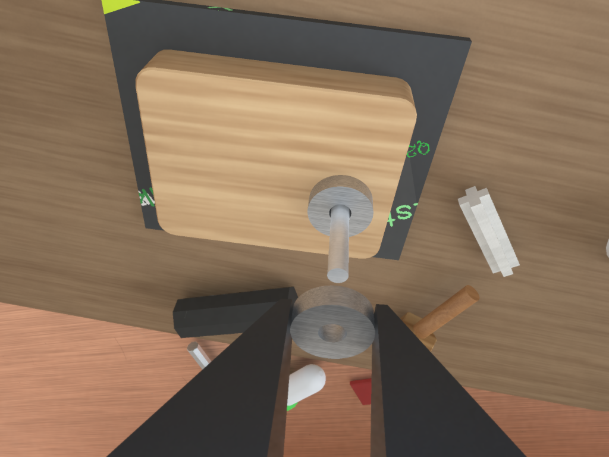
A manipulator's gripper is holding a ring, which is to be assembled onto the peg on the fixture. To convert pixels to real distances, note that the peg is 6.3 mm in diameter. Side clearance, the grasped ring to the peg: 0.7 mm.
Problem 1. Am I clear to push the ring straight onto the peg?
No. Tilt the ring's tail end 2° away from the viewer, pivoting on its leading end. Shift the ring 1 mm to the right and 3 mm toward the viewer. Then slide it straight on.
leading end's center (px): [332, 313]
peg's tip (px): [337, 275]
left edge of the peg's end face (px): [327, 275]
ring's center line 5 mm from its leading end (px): [332, 327]
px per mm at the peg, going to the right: 3.4
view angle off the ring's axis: 49°
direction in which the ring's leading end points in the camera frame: [0.08, -0.63, 0.77]
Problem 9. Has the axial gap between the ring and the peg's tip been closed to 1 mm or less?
no
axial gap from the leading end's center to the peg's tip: 12 mm
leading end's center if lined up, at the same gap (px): [336, 307]
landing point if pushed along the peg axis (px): [334, 281]
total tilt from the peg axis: 2°
